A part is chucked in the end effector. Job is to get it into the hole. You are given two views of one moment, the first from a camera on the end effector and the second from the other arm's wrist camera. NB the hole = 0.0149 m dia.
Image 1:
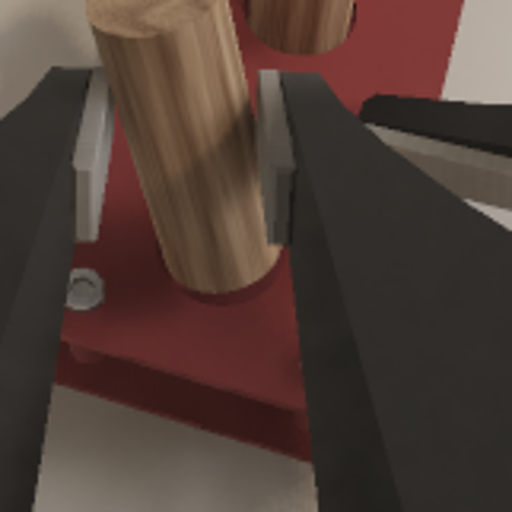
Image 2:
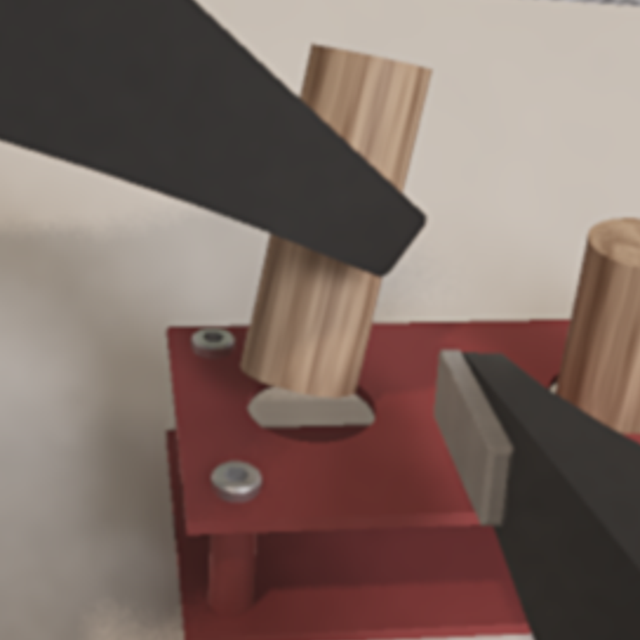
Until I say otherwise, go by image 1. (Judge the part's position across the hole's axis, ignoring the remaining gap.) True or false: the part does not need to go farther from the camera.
False
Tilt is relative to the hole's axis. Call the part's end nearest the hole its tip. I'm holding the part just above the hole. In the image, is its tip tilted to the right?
Yes
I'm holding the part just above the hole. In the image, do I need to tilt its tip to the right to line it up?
No
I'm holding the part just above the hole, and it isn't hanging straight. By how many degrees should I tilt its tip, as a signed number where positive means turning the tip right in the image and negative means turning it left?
-13.5°
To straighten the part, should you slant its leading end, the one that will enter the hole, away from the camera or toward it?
away
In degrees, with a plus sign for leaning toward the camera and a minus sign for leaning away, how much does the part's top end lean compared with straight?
-15.4°
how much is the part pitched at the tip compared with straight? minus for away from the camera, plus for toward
+15.4°
